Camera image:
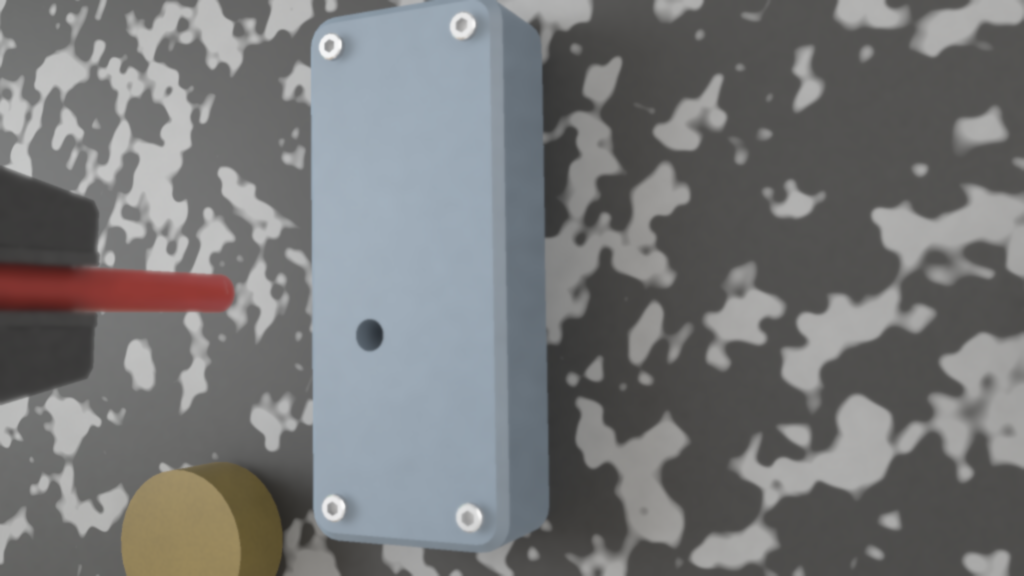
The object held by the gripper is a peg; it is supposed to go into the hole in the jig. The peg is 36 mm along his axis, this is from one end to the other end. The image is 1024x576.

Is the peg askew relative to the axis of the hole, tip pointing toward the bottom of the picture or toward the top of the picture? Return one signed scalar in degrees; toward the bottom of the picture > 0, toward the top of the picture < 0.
0
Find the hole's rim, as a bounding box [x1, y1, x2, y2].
[355, 318, 383, 351]
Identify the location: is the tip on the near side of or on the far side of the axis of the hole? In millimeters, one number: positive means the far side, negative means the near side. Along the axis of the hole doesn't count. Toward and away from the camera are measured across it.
3.2
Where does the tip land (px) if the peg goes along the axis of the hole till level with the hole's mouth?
(352, 299)
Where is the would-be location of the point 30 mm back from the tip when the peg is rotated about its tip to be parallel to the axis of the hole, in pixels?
(17, 284)
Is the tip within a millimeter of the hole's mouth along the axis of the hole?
No
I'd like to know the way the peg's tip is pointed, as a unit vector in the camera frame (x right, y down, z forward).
[0.41, 0.03, 0.91]
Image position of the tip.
(219, 293)
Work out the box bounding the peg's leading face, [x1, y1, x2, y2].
[204, 274, 234, 312]
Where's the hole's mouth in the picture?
(369, 335)
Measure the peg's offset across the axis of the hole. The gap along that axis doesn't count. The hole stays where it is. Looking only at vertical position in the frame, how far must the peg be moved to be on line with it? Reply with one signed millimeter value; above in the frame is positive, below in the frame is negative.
-5.6 mm
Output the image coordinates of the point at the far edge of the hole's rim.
(355, 334)
